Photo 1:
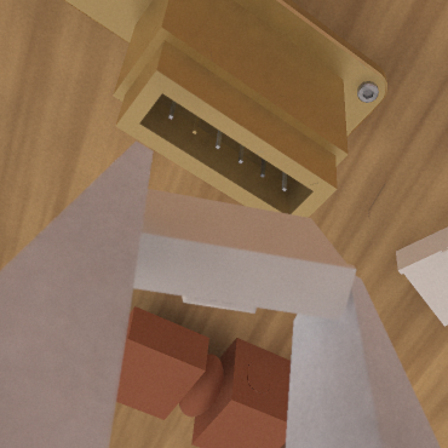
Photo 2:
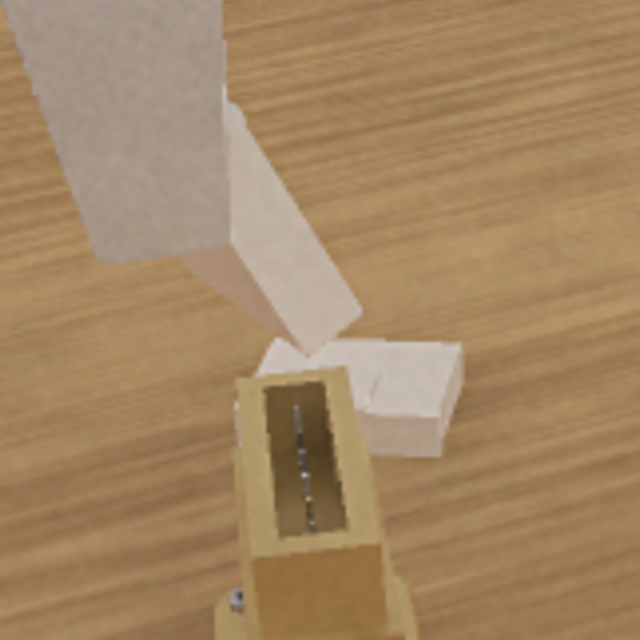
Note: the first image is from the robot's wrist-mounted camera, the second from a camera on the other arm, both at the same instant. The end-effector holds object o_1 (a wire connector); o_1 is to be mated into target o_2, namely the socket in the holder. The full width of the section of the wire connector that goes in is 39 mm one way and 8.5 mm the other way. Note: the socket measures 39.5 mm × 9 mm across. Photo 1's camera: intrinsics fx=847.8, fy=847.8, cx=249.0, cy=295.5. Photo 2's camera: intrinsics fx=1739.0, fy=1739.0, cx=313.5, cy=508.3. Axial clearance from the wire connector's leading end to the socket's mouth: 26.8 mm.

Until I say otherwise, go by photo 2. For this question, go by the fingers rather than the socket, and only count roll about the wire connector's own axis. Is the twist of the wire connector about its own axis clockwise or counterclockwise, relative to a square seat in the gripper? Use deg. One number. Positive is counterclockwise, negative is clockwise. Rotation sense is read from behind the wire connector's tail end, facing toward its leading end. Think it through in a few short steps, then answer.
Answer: Across its leading end, its midline runs from (244, 311) to (296, 269)
Square in the fingers, that would run from (241, 306) to (300, 274)
So it's rolled about 22° counterclockwise
Final answer: 22
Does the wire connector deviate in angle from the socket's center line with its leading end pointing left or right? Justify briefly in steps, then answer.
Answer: Leading end at (270, 290)
10 mm back along its center line: (229, 229)
If it were straight, that would be at (262, 216)
The difference has a component of 33.8 px left
At about 8.2 px/mm, that's 33.8 / 8.2 = 4.1 mm
Its tail end leans asin(4.1 / 10) = 24° that way, so its leading end points right
Final answer: right
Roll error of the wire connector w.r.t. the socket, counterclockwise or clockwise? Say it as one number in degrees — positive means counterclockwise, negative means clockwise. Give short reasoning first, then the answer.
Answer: Across its leading end, its midline runs from (244, 311) to (296, 269)
Matched to the socket, that would run from (241, 306) to (300, 274)
So it's rolled about 22° counterclockwise
Final answer: 22
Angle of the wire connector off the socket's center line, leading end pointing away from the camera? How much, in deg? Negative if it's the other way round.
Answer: 4
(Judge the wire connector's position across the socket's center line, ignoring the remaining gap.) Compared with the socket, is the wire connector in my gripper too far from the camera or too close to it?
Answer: It's too close to the camera.
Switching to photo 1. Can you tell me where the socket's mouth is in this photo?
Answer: (228, 158)
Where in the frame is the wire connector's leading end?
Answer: (207, 221)
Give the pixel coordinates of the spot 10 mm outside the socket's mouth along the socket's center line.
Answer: (225, 186)
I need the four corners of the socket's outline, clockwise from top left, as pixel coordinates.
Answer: (162, 93), (313, 191), (288, 216), (139, 123)
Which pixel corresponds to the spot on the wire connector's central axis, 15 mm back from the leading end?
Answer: (216, 245)
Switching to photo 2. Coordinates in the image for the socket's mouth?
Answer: (302, 453)
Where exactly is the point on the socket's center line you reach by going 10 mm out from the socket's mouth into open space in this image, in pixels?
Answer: (295, 389)
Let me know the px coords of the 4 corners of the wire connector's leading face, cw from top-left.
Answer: (188, 270), (237, 231), (365, 313), (309, 359)
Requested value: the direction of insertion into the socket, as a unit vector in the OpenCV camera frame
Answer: [0.09, 0.83, 0.55]
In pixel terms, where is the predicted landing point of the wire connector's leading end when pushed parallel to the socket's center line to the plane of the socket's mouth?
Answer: (291, 471)
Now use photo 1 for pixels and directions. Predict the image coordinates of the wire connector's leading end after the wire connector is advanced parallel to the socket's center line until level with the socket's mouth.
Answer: (217, 142)
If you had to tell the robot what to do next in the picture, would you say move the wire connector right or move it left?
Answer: I'd say move it right.
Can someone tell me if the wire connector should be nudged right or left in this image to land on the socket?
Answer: It should be nudged right.
